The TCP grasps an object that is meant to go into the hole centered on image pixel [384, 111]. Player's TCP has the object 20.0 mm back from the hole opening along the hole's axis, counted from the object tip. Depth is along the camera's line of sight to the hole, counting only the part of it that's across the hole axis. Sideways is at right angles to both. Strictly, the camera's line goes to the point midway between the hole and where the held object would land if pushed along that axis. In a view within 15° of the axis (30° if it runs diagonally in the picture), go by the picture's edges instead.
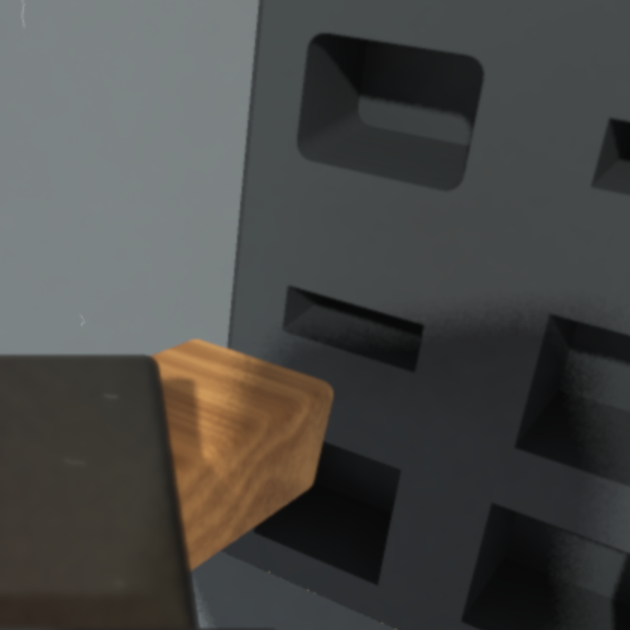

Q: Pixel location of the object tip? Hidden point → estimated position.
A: [250, 412]

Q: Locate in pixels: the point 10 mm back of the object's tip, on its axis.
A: [211, 432]

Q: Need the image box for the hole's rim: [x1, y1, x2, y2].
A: [294, 29, 488, 194]

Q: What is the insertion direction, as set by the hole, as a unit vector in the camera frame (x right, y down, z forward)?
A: [0.61, -0.43, 0.67]

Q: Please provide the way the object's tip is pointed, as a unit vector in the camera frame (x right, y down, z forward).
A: [0.60, -0.25, 0.76]

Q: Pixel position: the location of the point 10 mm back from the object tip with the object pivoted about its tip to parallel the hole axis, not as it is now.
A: [209, 446]

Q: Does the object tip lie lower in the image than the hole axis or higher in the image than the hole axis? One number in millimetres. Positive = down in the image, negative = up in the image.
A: 20

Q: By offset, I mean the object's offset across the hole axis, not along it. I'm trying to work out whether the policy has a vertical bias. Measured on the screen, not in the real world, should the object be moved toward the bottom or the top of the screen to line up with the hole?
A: Top

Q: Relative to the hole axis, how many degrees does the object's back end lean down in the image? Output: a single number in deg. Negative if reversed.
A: -7

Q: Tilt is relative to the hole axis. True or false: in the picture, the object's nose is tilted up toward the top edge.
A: False

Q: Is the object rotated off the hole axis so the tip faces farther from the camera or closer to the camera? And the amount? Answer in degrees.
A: 8° farther

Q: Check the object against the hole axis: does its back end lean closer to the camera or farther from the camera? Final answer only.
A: closer

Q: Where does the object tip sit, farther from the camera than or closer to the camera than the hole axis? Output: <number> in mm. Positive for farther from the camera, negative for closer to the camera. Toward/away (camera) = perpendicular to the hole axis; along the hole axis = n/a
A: 27

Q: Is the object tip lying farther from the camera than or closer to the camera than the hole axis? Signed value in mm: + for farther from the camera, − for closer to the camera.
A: 27
